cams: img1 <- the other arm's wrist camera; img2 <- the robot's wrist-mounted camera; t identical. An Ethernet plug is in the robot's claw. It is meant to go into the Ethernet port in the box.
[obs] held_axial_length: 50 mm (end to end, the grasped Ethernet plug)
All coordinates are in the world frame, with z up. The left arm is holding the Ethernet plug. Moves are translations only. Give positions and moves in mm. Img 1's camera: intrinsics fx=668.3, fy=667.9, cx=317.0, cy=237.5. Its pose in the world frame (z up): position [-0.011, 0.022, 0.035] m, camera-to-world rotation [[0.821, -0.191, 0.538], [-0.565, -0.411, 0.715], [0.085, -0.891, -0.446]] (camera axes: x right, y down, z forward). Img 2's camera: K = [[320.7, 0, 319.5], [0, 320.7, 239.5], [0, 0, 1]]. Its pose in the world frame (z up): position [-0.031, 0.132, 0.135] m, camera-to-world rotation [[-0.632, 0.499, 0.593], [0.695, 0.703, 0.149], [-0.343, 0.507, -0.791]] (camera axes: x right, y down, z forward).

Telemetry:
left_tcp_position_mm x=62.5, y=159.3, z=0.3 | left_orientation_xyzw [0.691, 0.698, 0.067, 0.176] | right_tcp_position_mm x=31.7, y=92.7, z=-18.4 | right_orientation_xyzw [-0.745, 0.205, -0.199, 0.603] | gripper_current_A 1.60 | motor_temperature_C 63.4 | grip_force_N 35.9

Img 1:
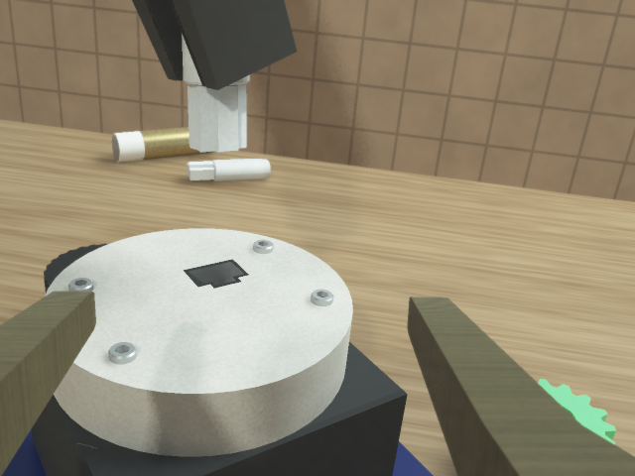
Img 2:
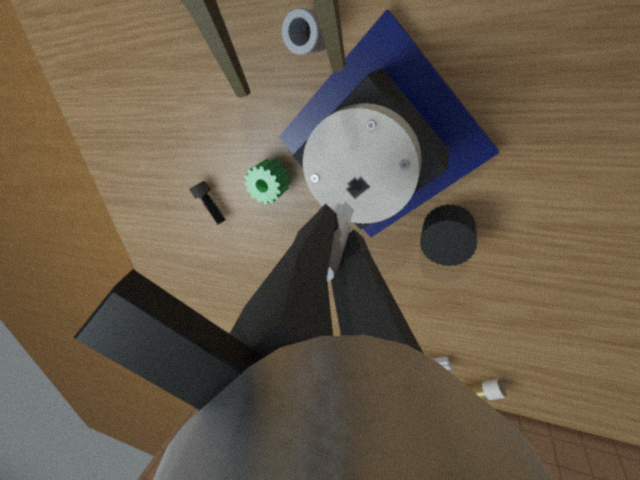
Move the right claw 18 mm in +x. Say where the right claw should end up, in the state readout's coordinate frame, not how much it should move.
x=49.7, y=92.7, z=-18.4
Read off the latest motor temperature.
63.4 C
